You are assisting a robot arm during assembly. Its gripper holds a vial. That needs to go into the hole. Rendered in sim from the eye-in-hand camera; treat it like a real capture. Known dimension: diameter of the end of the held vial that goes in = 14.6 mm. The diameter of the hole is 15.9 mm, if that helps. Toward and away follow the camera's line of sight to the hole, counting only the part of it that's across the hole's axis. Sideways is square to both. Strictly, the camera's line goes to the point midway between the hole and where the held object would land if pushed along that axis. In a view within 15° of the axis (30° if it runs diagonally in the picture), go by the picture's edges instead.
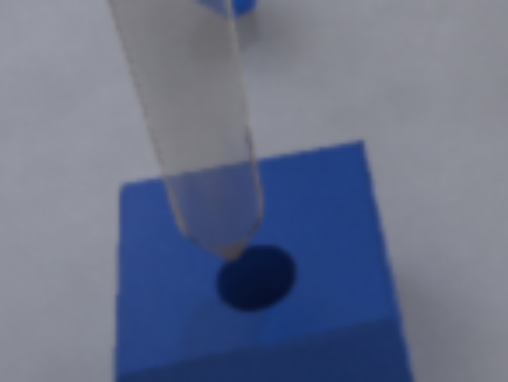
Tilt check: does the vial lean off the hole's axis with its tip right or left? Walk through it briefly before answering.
Tip at (229, 252)
50 mm back along its center line: (183, 56)
If it were straight, that would be at (125, 48)
The difference has a component of 48.7 px right
At about 7.57 px/mm, that's 48.7 / 7.57 = 6.4 mm
Its upper end leans asin(6.4 / 50) = 7° that way, so its tip points left
=> Left

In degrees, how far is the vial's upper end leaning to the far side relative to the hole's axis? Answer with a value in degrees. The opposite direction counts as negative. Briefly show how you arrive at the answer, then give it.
Tip at (229, 252)
50 mm back along its center line: (183, 56)
If it were straight, that would be at (125, 48)
The difference has a component of 23.9 px to the near side
At about 4.77 px/mm, that's 23.9 / 4.77 = 5.0 mm
Its upper end leans asin(5.0 / 50) = 6° that way, so its tip points to the far side
=> -6

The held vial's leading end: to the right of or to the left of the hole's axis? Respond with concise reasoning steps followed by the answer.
Tip at (229, 252), hole at (256, 277)
Gap along the axis ≈ 9.1 mm
Pushed straight in, it lands at (243, 278)
Its miss has a component of 12.3 px left
Scale that way ≈ 5.28 px/mm
Offset = 12.3 / 5.28 = 2.3 mm
=> Left
